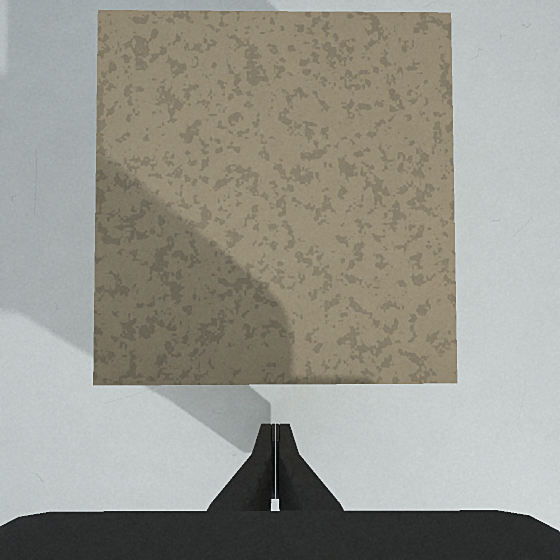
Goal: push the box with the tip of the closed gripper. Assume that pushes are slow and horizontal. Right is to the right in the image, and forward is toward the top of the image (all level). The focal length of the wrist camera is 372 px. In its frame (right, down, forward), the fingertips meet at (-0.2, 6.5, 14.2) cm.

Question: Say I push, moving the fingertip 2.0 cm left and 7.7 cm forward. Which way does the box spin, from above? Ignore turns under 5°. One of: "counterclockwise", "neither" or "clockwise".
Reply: clockwise

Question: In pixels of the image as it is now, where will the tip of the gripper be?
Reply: (222, 248)

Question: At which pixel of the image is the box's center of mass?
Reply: (275, 216)

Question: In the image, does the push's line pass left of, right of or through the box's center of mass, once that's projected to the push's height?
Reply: Left of it
